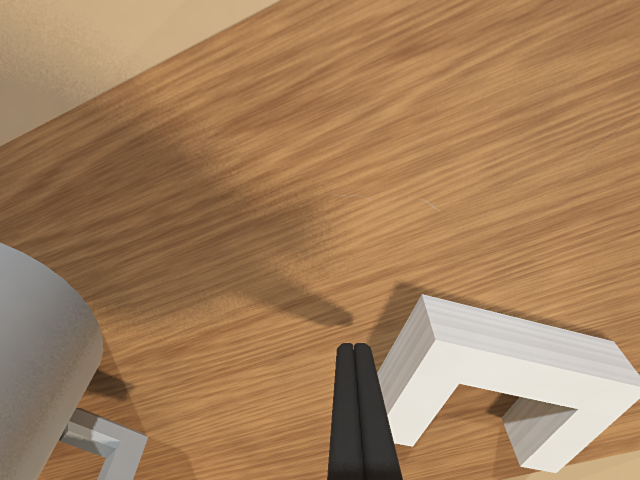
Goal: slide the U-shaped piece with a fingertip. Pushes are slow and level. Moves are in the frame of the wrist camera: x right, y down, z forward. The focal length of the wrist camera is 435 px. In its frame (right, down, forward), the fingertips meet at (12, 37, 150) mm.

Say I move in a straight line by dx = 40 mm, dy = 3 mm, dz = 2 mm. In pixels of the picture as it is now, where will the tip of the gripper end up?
(467, 354)

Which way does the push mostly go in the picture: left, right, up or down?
right

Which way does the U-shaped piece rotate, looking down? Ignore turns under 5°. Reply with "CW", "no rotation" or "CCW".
CW

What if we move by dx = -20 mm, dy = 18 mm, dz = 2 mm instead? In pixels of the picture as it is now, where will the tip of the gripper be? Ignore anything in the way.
(294, 397)

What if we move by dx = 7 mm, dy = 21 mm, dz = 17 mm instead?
(369, 392)

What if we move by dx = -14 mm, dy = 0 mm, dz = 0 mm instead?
(311, 348)
